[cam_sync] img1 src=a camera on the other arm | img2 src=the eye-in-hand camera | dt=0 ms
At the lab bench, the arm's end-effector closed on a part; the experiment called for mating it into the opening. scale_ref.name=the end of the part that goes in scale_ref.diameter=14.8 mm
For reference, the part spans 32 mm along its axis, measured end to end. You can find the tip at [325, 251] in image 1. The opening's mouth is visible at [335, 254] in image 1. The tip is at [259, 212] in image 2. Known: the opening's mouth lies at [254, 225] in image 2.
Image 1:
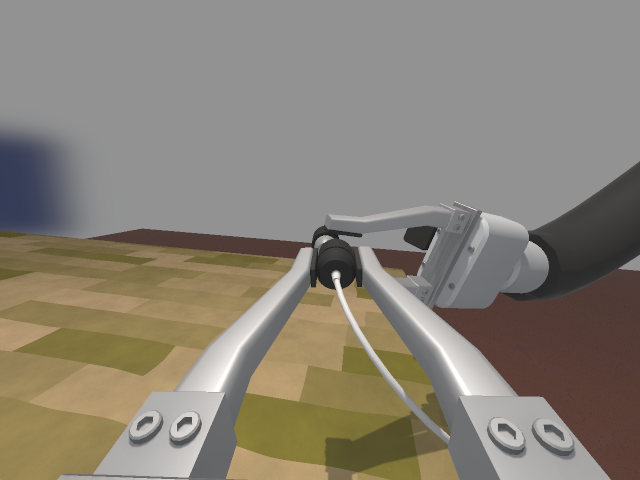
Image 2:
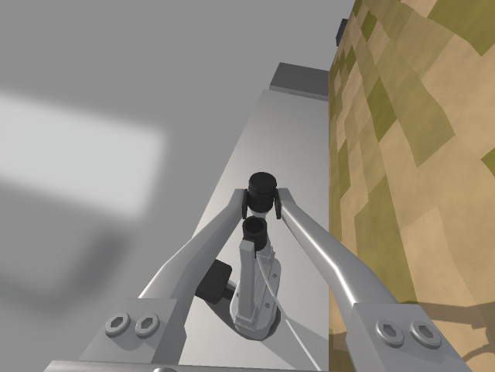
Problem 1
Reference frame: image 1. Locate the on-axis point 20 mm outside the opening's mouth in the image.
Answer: [335, 241]
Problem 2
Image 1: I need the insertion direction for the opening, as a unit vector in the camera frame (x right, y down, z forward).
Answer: [-0.05, 0.36, -0.93]
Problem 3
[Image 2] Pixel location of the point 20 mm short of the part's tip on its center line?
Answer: [261, 193]
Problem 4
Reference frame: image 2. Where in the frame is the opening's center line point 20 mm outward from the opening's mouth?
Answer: [253, 208]
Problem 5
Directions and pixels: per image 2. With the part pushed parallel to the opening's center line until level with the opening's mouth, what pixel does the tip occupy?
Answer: [259, 219]
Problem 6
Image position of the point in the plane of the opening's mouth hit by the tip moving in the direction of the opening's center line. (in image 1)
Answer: [325, 257]
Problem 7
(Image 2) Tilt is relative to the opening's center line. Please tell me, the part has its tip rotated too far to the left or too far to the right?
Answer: Too far to the left.
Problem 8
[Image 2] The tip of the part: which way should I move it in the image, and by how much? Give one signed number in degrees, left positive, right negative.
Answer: -6°
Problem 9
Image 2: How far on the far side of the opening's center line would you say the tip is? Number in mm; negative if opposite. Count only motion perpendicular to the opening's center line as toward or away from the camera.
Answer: +5
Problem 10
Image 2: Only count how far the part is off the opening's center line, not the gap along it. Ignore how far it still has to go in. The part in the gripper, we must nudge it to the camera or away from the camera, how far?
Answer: To the camera, 5 mm.
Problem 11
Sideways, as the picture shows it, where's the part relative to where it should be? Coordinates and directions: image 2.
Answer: Too far right
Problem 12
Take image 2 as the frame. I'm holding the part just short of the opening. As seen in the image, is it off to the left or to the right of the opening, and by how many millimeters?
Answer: To the right, 4 mm
